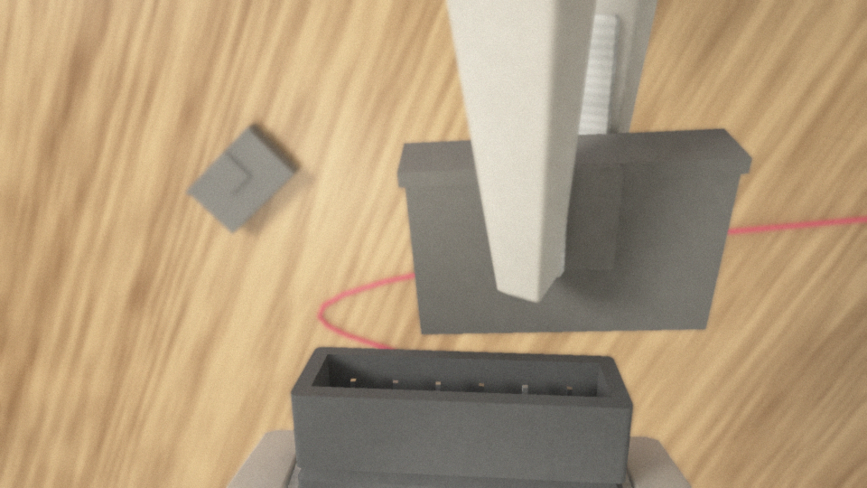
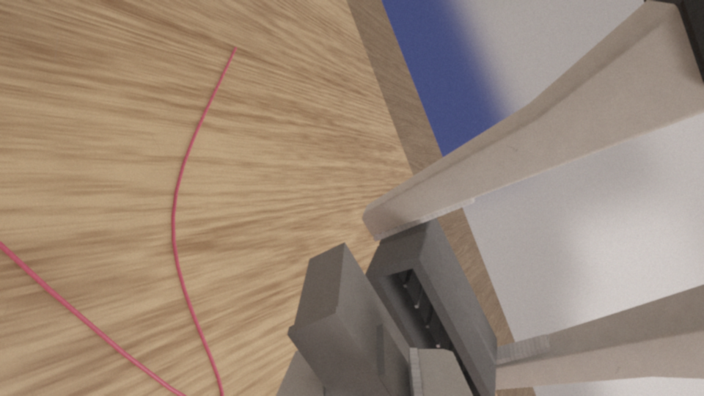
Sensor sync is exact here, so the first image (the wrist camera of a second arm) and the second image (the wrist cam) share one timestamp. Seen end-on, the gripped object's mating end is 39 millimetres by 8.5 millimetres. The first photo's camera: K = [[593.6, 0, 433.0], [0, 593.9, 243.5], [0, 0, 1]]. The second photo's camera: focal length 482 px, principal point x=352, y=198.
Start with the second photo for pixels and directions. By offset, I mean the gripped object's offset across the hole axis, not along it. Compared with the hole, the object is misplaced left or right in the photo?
Left
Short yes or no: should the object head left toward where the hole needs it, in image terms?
No
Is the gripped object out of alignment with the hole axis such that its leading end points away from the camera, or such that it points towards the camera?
Away
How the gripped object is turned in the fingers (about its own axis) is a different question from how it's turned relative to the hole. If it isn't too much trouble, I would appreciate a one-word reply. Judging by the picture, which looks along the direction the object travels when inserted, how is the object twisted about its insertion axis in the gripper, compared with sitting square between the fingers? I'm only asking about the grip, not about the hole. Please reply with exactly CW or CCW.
CCW
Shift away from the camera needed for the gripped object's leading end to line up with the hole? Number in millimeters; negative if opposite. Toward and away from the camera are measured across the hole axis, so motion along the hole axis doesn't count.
+6.2
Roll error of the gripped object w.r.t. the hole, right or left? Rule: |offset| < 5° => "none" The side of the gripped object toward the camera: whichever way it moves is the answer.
none
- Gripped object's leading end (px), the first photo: x=556, y=314
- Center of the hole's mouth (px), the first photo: x=459, y=374
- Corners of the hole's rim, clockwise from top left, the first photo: x=327, y=354, x=599, y=363, x=612, y=397, x=311, y=386
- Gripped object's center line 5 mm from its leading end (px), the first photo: x=558, y=286
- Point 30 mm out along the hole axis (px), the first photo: x=461, y=157
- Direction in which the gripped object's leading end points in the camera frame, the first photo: [0.07, 0.84, 0.53]
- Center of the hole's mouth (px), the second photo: x=431, y=340
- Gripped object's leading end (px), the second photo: x=371, y=318
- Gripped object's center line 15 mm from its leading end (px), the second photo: x=371, y=366
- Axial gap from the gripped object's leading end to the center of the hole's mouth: 6.1 mm
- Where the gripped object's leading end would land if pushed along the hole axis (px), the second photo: x=377, y=301
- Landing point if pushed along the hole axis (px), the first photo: x=554, y=351
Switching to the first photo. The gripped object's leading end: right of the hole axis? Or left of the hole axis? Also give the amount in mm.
13.3 mm right
